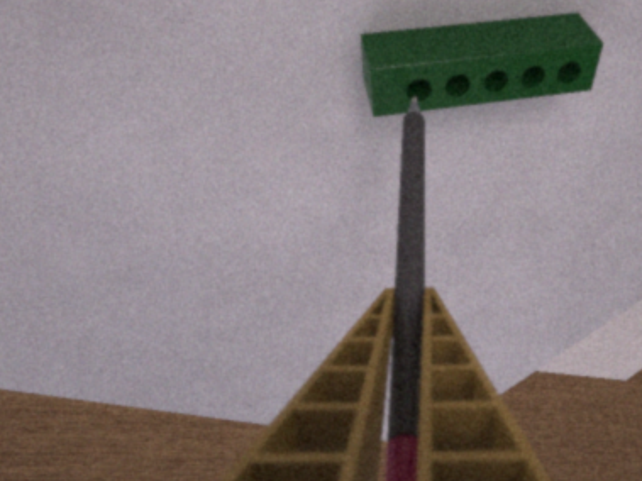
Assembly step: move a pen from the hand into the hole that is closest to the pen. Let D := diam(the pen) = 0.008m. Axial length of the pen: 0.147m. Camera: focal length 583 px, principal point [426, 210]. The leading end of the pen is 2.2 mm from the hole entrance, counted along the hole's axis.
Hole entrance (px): [418, 90]
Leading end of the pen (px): [414, 97]
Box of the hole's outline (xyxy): [405, 79, 431, 101]
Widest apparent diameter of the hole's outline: 27 px
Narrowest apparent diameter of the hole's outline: 22 px
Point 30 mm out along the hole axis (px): [437, 140]
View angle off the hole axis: 36.9 deg
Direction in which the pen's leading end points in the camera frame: [0.00, -0.69, 0.73]
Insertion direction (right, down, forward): [-0.22, -0.71, 0.67]
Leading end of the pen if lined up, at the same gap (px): [420, 93]
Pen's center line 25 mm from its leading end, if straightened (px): [429, 139]
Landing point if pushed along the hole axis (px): [413, 94]
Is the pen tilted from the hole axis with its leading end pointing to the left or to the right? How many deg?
11.3 deg right
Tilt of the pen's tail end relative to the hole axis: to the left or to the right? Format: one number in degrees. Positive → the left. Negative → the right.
11.3
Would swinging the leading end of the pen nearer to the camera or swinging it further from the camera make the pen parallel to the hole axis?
Nearer
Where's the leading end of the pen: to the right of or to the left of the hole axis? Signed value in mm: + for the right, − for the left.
-2.5
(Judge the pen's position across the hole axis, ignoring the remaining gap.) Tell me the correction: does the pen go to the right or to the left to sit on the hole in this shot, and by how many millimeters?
To the right, 2.5 millimeters
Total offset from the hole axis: 2.6 mm
